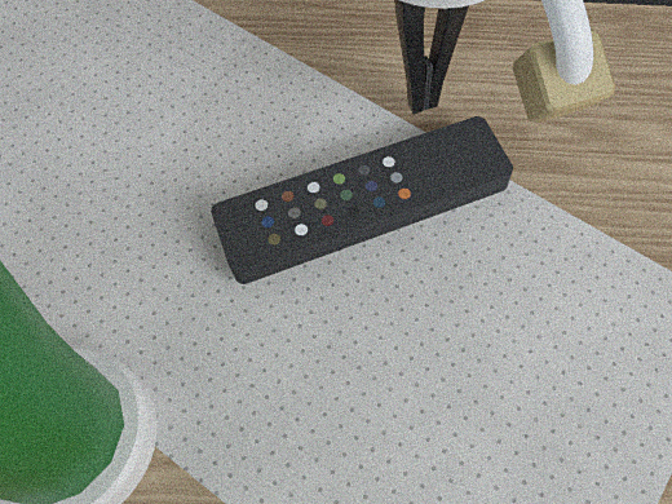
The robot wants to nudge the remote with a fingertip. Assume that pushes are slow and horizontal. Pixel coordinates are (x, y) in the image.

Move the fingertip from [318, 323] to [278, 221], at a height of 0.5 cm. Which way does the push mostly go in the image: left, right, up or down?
up

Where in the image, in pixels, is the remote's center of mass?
[365, 196]

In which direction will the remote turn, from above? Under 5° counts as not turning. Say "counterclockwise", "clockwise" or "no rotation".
clockwise
